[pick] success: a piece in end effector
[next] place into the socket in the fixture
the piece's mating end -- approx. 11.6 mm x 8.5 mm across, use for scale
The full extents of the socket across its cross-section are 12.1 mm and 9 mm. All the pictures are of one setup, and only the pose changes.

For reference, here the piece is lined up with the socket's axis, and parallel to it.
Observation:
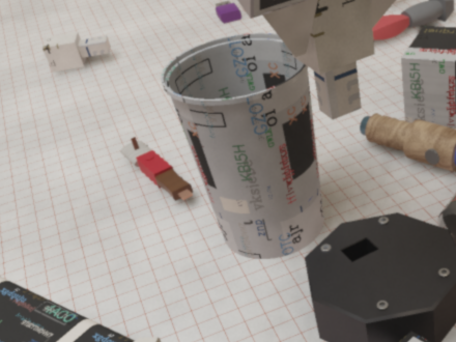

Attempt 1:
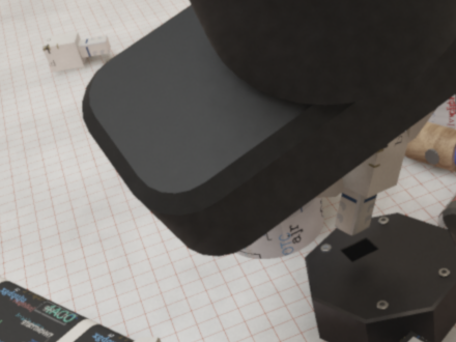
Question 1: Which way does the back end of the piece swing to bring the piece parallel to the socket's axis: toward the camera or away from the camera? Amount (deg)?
Toward, 9.3°
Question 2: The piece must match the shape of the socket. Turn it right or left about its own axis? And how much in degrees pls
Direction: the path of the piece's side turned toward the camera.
Left, 22.0°
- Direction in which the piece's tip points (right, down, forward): [-0.21, 0.84, 0.50]

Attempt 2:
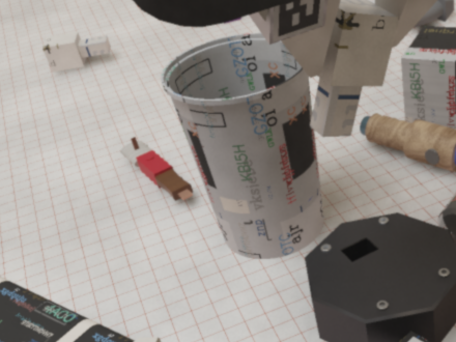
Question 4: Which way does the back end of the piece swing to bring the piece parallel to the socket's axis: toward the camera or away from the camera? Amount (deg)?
Toward, 7.9°
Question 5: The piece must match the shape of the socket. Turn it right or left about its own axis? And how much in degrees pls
Left, 0.8°
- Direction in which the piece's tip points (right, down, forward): [-0.22, 0.83, 0.52]

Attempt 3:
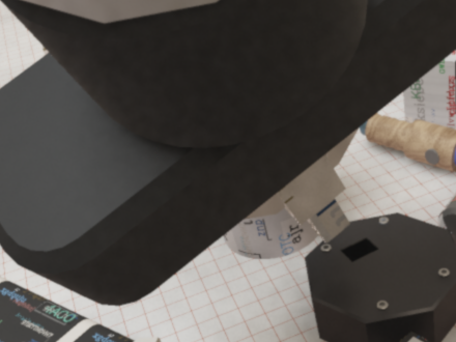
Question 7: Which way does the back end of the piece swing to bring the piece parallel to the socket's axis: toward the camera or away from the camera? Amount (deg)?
Away, 8.8°
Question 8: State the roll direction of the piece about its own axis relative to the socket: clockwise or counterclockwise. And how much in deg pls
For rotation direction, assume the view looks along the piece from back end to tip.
Clockwise, 0.6°
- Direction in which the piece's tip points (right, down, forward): [0.37, 0.57, 0.74]

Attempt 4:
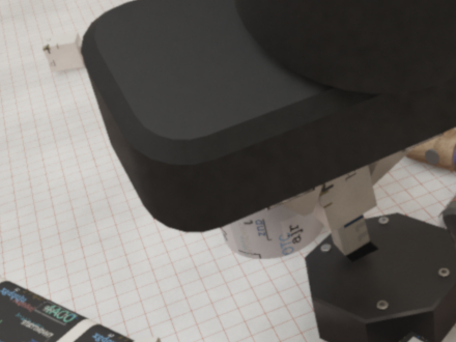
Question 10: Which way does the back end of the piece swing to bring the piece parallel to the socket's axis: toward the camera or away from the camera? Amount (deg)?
Away, 4.8°
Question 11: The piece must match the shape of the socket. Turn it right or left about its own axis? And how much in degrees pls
Right, 0.6°
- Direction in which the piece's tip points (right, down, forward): [0.19, 0.67, 0.72]
